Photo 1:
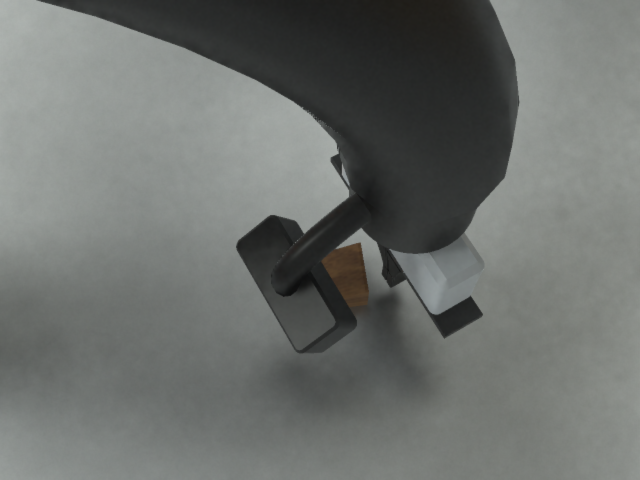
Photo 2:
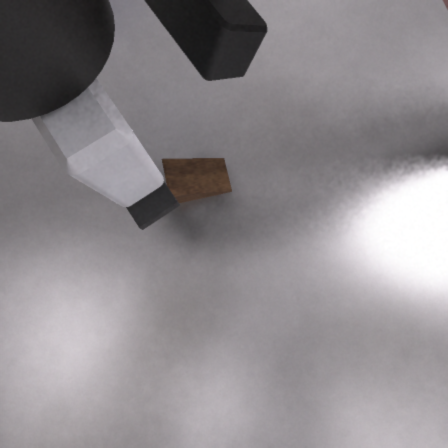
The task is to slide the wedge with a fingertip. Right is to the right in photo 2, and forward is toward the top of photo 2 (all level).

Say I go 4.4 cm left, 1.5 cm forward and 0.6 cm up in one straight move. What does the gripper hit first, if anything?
Nothing
